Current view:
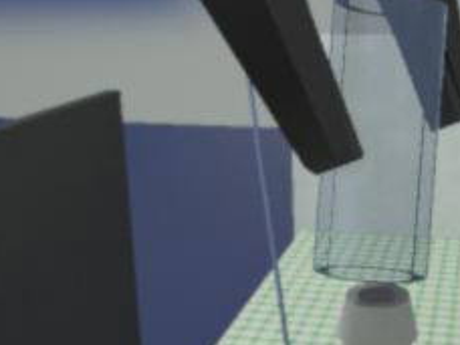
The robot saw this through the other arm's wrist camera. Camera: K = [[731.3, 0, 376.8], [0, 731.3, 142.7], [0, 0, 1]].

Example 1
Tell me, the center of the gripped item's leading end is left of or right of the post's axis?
Left
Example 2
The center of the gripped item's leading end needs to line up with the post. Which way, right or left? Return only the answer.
Right
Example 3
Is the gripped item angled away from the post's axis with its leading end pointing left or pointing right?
Left
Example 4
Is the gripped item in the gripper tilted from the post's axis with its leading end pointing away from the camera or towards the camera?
Towards
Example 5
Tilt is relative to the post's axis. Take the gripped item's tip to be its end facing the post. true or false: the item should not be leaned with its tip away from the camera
false
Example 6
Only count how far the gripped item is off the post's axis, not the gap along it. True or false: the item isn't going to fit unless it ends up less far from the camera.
False
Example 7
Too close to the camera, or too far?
Too close.
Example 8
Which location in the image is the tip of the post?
(377,294)
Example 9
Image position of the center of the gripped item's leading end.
(370,273)
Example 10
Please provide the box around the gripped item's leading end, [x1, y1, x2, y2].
[312, 265, 427, 283]
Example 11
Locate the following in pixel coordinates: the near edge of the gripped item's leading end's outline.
(370,283)
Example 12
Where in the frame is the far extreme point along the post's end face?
(377,281)
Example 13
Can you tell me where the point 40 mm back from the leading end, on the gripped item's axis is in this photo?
(387,36)
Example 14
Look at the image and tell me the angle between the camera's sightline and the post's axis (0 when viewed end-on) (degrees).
66°
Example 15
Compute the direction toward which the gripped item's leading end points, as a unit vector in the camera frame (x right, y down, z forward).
[-0.08, 1.00, -0.03]
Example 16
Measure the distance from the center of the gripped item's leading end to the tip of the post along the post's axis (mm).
4 mm
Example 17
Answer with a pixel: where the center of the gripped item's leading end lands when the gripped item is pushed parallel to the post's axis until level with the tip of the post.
(369,298)
